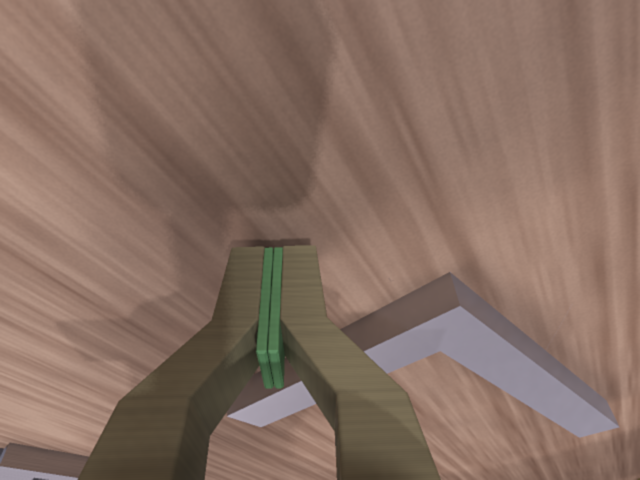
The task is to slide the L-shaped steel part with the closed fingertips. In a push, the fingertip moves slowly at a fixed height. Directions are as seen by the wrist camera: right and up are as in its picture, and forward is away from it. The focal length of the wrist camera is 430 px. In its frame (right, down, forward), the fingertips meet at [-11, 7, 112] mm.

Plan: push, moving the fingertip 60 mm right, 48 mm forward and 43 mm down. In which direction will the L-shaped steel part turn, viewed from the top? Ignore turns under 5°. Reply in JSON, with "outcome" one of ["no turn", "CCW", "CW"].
{"outcome": "no turn"}

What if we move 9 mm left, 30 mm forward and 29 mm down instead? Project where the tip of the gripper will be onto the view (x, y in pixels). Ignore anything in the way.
[258, 348]
